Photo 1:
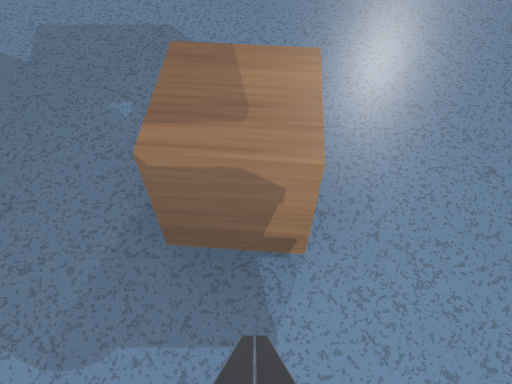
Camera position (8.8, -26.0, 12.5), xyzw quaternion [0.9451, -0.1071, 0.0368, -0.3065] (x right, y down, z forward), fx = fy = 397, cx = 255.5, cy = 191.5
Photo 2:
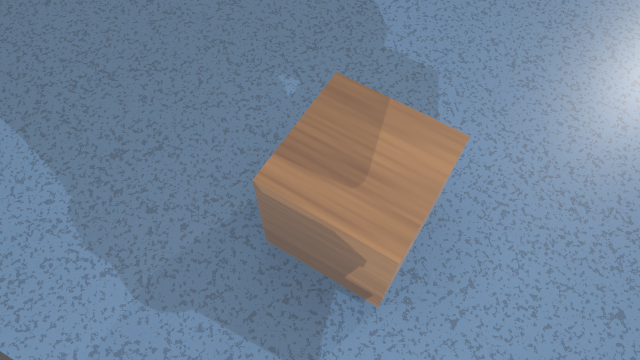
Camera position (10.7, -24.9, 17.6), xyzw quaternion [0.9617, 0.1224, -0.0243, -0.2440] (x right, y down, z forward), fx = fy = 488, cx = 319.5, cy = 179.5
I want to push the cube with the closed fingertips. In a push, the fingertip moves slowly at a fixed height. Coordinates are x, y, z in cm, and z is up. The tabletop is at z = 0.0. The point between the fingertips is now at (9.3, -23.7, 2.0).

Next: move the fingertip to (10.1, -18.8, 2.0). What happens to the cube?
It slides along with almost no turn.

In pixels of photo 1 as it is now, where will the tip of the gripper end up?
(243, 201)

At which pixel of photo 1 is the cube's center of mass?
(239, 151)

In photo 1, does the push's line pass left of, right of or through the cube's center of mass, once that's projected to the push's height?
Through it

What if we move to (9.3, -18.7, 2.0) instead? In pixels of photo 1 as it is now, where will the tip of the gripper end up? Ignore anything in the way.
(219, 202)
